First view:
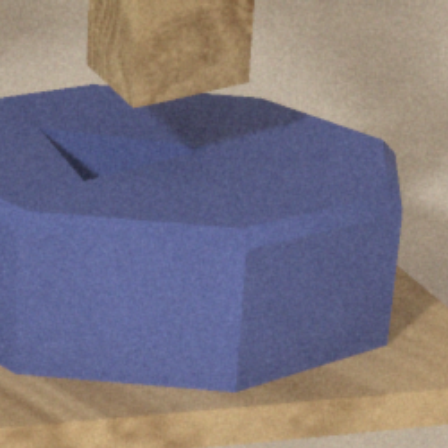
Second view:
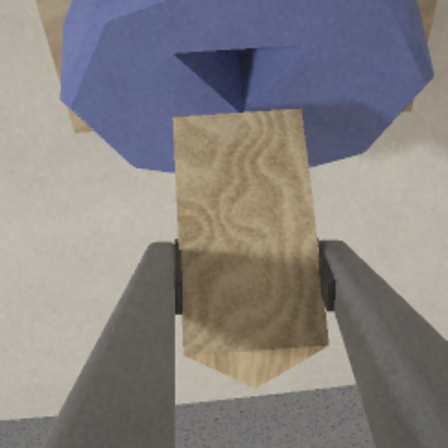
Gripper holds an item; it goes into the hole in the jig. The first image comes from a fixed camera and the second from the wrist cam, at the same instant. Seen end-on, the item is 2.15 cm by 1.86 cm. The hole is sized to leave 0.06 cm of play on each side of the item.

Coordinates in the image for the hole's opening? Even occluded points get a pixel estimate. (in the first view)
x=111, y=151
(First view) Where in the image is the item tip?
x=156, y=84
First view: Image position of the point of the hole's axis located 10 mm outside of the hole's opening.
x=114, y=74
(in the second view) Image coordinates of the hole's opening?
x=242, y=72
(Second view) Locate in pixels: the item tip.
x=237, y=133
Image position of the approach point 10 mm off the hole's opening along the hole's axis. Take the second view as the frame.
x=247, y=120
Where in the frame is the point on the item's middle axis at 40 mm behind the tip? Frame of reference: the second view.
x=255, y=353
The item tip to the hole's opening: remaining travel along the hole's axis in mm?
9.0 mm
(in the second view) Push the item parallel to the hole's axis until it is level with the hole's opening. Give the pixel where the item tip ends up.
x=234, y=90
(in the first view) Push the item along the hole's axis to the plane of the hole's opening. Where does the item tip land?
x=153, y=153
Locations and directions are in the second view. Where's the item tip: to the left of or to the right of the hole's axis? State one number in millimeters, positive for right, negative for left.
-1.8
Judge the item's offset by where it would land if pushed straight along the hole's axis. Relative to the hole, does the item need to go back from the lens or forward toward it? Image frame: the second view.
Forward toward the lens, 5.0 mm.
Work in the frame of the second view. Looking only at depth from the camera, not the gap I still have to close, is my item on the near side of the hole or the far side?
It's on the far side.
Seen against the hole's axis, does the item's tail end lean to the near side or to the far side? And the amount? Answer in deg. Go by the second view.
0 degrees
